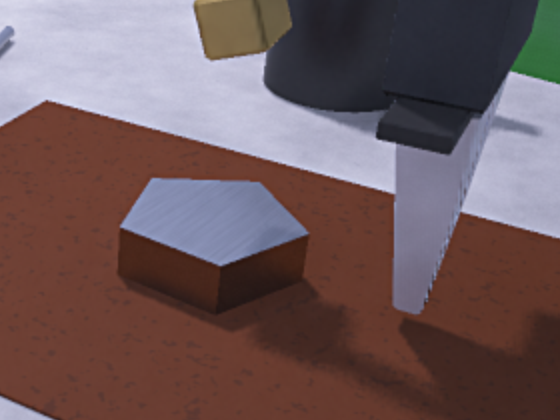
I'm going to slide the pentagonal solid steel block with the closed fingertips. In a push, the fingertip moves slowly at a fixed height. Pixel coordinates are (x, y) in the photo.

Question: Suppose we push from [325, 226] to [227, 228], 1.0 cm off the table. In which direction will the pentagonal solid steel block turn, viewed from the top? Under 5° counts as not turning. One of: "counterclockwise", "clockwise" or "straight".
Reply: counterclockwise
